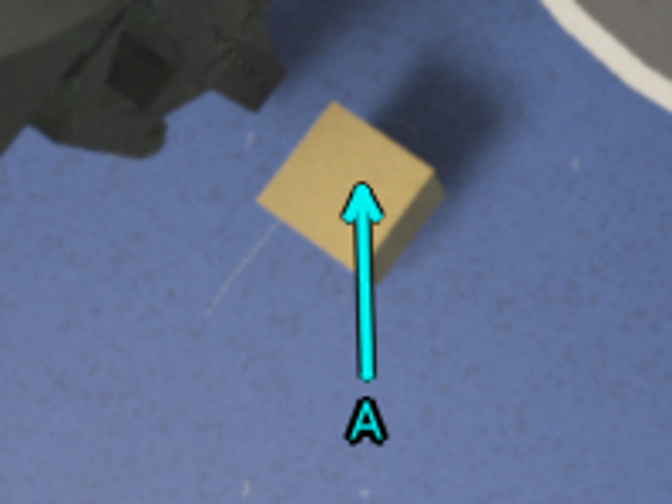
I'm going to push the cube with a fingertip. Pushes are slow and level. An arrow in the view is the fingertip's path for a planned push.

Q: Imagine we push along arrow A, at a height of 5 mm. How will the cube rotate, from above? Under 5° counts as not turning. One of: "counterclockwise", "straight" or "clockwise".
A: counterclockwise
